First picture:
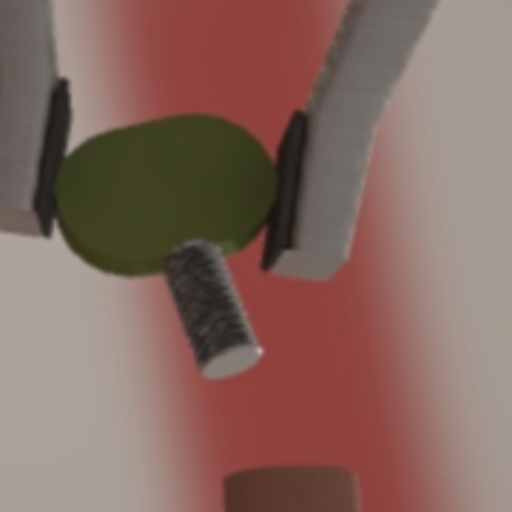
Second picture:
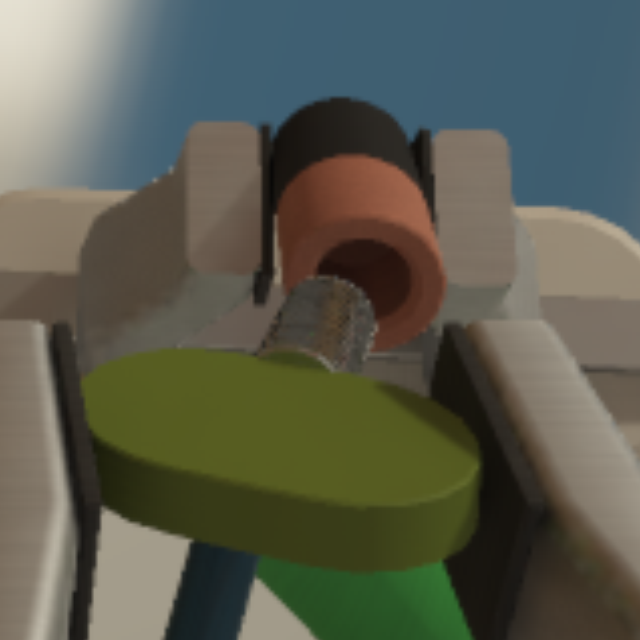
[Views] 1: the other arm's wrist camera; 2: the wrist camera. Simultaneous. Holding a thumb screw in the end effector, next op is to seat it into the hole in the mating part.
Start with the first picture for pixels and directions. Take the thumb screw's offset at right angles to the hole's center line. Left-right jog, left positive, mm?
-7.0 mm
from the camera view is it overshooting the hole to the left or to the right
to the left
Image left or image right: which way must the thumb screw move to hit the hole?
Image right
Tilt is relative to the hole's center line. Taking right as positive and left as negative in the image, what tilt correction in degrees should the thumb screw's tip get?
-16°
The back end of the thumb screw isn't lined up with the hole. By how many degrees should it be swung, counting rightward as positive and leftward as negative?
+16°
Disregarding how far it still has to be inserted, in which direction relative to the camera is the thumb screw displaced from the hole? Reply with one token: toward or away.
away
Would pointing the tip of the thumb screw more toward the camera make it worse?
Yes
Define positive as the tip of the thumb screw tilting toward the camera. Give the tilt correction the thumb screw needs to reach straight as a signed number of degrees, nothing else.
-6
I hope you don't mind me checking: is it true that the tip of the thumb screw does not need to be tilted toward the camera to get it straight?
Yes
